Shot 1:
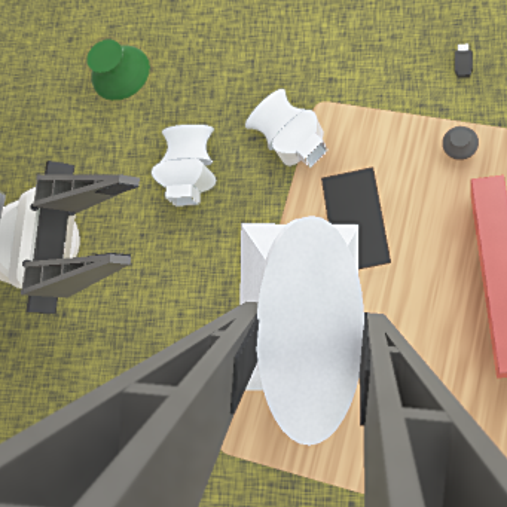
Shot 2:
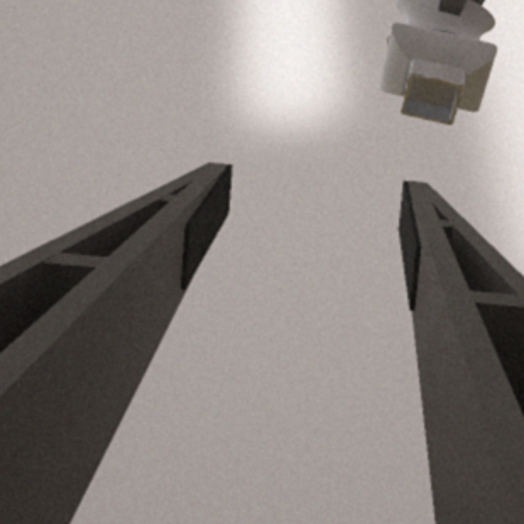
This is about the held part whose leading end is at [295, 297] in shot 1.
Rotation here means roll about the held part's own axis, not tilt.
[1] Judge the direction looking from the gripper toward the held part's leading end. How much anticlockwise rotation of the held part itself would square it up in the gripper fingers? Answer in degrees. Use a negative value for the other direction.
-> -4.8
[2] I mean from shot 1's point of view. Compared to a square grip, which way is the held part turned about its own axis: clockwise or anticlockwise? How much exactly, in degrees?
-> 4.8° anticlockwise
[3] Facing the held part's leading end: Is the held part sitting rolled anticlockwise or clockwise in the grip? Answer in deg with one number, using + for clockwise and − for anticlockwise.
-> 4.8
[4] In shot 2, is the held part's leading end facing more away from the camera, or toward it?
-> toward
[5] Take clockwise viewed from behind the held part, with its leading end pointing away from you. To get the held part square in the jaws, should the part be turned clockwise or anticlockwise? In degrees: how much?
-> 4.8° clockwise
